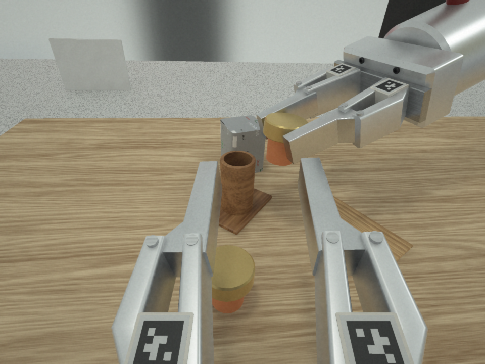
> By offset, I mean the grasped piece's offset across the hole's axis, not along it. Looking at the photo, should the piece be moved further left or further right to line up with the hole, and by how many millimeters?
Further left, 32.9 mm
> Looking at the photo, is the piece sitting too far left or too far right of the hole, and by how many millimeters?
Too far right, 32.9 mm
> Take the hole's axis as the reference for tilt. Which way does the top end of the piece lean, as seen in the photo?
Right
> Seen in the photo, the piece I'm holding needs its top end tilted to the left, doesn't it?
Yes
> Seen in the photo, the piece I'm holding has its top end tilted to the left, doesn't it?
No
